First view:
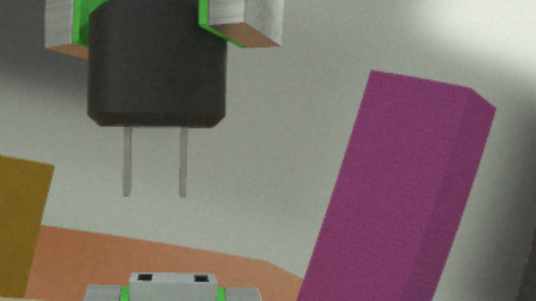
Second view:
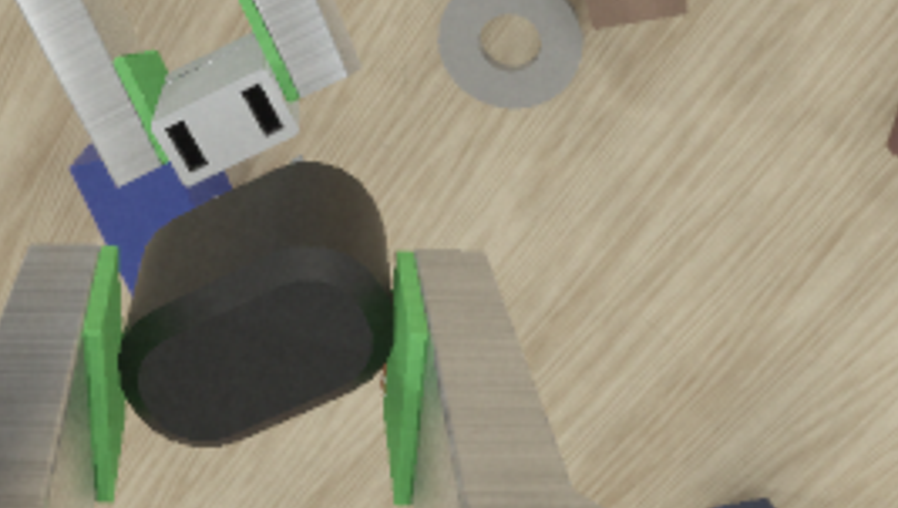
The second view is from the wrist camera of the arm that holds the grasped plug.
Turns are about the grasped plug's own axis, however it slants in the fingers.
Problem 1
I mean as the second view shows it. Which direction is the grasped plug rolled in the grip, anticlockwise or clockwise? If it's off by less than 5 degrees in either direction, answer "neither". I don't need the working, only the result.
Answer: Anticlockwise
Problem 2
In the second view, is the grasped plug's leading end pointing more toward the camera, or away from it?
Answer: Away
